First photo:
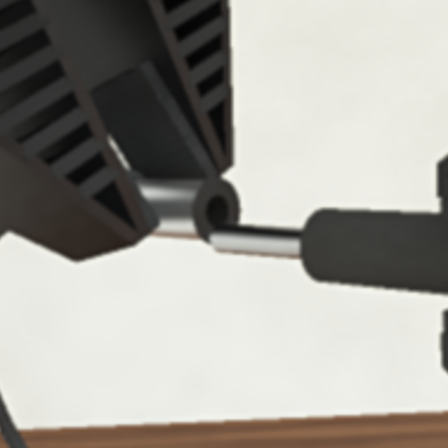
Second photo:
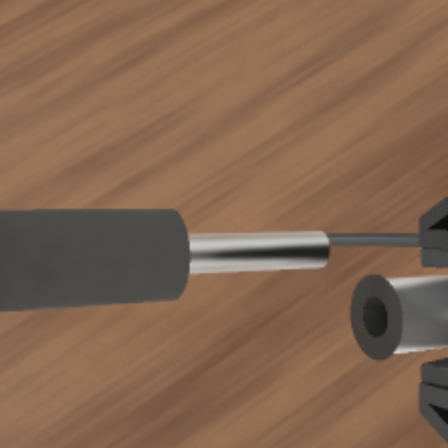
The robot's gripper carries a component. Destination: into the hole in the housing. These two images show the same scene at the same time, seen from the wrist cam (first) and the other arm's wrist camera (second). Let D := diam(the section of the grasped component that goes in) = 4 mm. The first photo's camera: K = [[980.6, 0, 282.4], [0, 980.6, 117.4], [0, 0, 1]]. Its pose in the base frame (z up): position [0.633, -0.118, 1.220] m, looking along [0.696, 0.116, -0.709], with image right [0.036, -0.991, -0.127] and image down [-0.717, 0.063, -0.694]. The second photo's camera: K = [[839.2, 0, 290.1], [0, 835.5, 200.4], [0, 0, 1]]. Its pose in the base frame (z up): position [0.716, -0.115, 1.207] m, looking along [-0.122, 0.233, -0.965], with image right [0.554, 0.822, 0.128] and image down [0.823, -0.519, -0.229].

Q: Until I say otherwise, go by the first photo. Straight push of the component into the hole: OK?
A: No. Move the component 3.6 mm up in the image and 7.4 mm farther from the camera. Then push it straight in.
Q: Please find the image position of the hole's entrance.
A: (217, 211)
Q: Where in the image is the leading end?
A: (217, 237)
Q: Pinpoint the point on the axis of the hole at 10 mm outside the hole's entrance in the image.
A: (268, 213)
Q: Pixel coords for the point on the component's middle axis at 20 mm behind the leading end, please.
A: (336, 246)
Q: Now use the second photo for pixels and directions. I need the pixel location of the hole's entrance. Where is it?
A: (375, 317)
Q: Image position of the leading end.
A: (324, 249)
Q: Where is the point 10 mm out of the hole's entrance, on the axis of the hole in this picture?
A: (302, 323)
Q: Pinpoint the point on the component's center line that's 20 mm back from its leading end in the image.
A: (151, 255)
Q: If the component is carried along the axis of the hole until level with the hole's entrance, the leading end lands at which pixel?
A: (382, 247)
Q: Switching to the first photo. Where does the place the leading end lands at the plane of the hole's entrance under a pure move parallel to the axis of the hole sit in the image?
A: (177, 234)
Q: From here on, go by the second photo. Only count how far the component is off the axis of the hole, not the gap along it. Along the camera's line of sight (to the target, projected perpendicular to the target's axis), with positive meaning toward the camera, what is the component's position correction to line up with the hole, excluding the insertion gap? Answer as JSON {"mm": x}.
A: {"mm": -2.2}
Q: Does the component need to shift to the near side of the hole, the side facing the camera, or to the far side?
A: far
